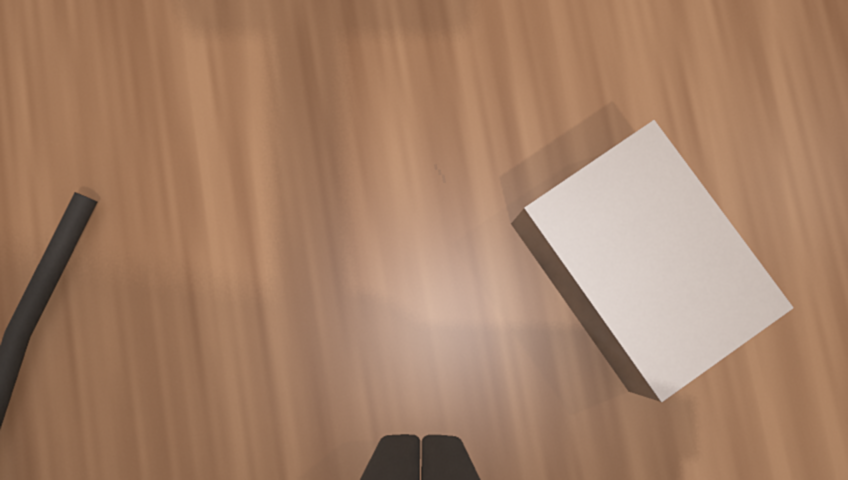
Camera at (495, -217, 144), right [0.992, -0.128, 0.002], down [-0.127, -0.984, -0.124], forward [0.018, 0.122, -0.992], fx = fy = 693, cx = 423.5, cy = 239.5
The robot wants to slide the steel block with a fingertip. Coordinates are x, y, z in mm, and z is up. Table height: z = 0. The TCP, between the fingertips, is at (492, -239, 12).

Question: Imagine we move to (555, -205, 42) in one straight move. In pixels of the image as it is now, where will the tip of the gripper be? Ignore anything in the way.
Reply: (810, 198)

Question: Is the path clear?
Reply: Yes
